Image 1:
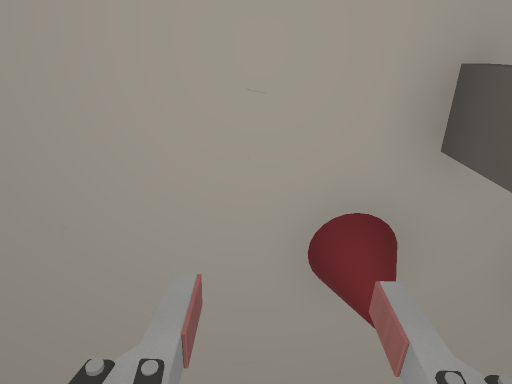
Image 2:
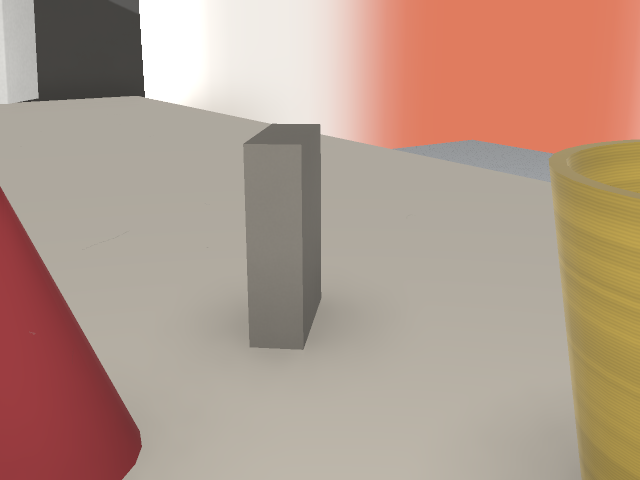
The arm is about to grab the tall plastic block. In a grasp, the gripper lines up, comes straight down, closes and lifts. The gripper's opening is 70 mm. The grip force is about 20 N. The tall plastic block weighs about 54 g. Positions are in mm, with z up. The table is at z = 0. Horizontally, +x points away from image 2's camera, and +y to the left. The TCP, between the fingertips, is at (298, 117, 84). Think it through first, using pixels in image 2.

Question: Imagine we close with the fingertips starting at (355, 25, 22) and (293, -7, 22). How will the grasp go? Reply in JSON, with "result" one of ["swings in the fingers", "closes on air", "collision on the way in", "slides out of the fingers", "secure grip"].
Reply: Open fingertips: (236, 255) and (326, 318)
Their height above the table: 22 mm
Way in: clear.
The fingers overlap it by 45 mm from their tips.
They meet a corner or a slope.
That's too steep for friction to hold.
Answer: {"result": "slides out of the fingers"}
